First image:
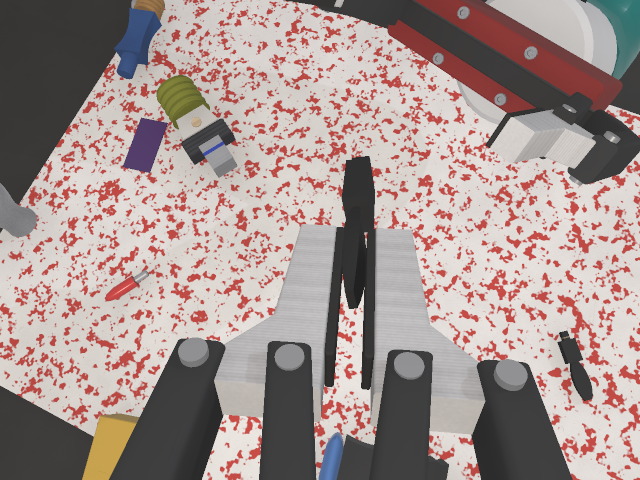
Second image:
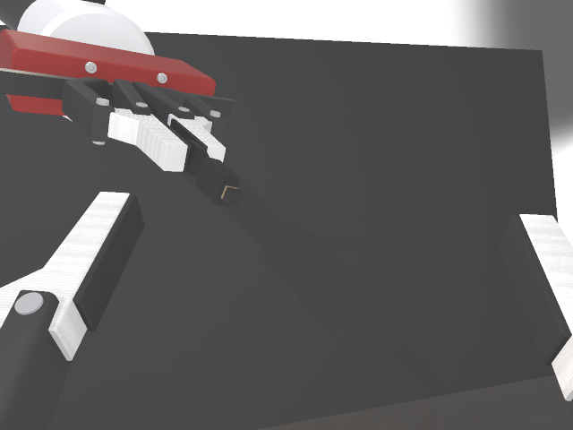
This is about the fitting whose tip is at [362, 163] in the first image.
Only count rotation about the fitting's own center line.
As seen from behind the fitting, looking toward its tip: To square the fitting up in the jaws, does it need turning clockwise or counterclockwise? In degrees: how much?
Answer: Clockwise, 11°
